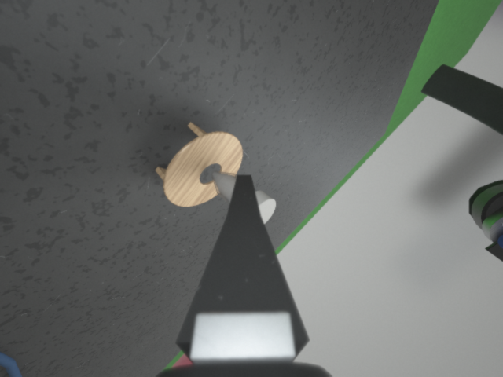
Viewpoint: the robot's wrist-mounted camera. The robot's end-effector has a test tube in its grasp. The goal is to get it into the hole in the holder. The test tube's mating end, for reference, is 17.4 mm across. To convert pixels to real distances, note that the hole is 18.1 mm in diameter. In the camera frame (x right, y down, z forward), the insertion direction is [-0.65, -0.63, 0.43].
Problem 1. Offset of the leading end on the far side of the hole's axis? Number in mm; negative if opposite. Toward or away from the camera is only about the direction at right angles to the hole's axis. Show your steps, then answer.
Leading end at (213, 173), hole at (210, 174)
Gap along the axis ≈ 0.5 mm
Pushed straight in, it lands at (213, 173)
Its miss has a component of 0.7 px away from the camera
Scale that way ≈ 0.87 px/mm
Offset = 0.7 / 0.87 = 0.8 mm
So: 0.8

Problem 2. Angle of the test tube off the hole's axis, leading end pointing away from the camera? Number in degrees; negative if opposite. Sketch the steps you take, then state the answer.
If it were straight, the test tube would be seen about 55° from end-on
It's seen about 47° from end-on
Its back end leans 55 - 47 = 8° toward the camera, so its leading end points away from the camera
So: 8

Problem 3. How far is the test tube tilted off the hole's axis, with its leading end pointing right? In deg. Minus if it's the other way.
-5

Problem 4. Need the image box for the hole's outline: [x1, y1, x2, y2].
[199, 163, 221, 184]

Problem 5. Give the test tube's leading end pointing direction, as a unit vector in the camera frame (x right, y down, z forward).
[-0.67, -0.52, 0.54]

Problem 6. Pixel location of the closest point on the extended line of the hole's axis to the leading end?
(211, 174)
